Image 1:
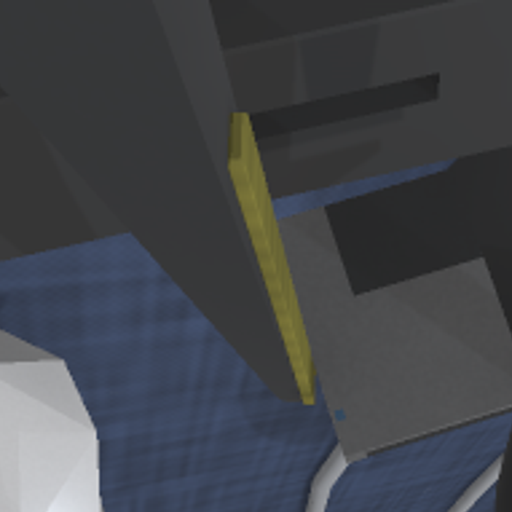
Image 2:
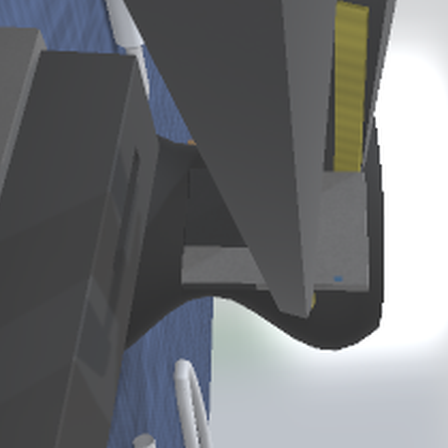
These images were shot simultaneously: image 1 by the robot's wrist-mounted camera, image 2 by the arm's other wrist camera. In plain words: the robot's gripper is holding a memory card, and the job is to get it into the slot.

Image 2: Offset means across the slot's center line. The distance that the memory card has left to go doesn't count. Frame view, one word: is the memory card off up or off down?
down
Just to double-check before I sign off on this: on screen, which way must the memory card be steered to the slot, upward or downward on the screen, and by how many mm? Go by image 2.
Upward, 2.2 mm
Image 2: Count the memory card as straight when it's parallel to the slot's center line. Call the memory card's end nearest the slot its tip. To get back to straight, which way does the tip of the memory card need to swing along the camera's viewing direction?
Away from the camera
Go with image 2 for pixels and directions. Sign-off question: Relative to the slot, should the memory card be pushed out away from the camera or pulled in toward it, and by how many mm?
In toward the camera, 3.3 mm
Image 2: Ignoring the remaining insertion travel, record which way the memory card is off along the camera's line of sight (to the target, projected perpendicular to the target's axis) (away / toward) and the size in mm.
Away, 3.3 mm
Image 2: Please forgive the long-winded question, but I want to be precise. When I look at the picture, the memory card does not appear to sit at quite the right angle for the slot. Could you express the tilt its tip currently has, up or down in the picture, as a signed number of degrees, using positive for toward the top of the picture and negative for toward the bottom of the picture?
-2°
